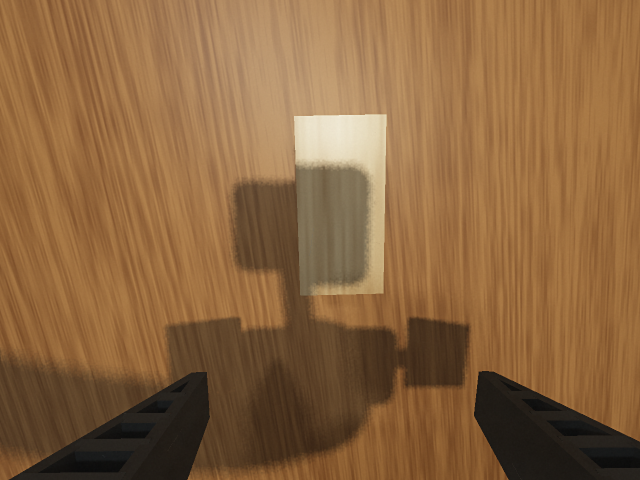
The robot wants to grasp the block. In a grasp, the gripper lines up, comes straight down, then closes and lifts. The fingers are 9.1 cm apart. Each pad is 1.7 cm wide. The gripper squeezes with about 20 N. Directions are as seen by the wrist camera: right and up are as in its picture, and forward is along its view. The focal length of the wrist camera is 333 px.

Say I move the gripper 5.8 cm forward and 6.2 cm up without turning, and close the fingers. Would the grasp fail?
No

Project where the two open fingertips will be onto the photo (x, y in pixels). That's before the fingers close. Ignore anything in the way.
(245, 220) and (422, 221)

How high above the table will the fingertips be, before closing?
1.0 cm

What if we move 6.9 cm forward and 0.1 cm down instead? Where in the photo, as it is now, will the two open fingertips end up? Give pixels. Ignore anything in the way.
(250, 338) and (417, 337)

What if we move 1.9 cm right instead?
(265, 394) and (532, 392)

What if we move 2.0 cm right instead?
(267, 394) and (534, 393)
